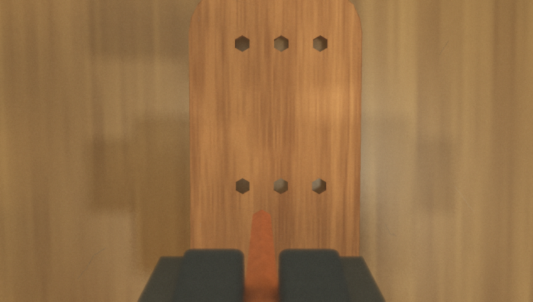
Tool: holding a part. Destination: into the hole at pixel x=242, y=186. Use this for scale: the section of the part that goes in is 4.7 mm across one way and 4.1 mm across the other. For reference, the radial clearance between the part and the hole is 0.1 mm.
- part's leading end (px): (261, 219)
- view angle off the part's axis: 13°
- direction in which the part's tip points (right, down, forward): [0.00, -0.05, 1.00]
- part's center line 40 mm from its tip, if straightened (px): (261, 288)

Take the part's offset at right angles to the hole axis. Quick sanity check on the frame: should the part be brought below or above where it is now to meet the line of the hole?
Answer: Above

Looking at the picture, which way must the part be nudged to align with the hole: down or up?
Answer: Up

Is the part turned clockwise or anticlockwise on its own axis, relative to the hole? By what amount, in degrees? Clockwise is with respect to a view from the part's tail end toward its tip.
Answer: 0°
